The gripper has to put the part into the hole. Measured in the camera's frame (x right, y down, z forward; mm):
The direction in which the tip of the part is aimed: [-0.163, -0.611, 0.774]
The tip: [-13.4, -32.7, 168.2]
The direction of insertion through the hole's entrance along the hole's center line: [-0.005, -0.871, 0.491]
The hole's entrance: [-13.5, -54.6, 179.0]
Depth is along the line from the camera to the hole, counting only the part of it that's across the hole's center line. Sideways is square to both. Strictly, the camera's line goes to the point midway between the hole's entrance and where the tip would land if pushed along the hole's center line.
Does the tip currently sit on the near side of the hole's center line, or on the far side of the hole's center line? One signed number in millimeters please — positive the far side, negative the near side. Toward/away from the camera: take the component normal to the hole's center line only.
1.3
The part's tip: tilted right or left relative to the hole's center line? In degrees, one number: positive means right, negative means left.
-7
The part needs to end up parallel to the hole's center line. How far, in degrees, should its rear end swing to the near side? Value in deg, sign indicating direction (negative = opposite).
-23
